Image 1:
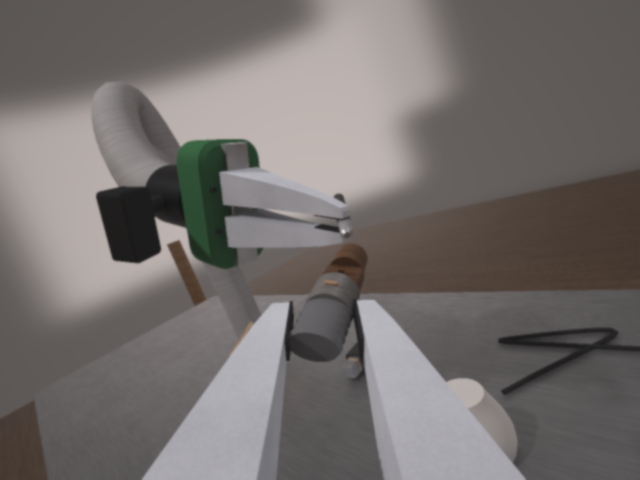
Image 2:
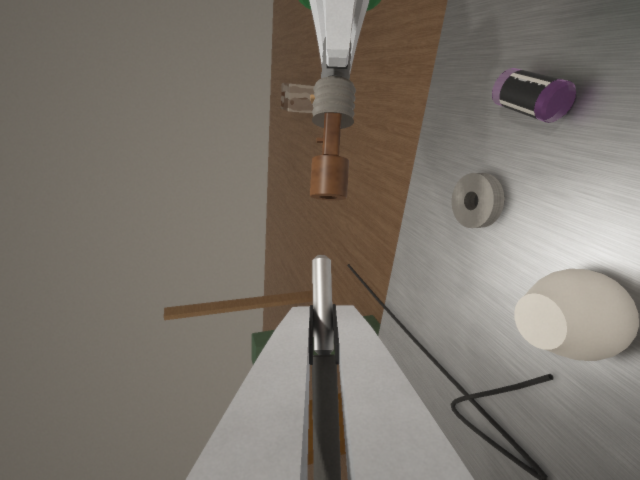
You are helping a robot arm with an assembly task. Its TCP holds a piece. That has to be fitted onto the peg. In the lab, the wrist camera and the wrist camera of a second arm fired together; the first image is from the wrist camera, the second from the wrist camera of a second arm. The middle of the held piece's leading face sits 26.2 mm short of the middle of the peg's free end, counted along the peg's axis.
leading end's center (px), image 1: (351, 257)
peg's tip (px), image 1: (347, 235)
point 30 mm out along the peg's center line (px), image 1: (351, 253)
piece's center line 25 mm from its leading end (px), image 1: (341, 282)
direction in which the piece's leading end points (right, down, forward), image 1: [0.27, -0.38, 0.88]
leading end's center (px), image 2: (328, 197)
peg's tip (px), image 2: (321, 256)
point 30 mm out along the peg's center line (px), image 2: (319, 189)
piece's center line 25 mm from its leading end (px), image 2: (331, 140)
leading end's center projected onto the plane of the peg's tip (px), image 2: (330, 256)
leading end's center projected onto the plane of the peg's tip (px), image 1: (348, 241)
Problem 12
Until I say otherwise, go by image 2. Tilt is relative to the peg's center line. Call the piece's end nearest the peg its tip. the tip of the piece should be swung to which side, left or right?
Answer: right
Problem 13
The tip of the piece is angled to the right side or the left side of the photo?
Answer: It is angled to the left side.
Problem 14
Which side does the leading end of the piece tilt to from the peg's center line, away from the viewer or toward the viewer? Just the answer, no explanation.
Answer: away
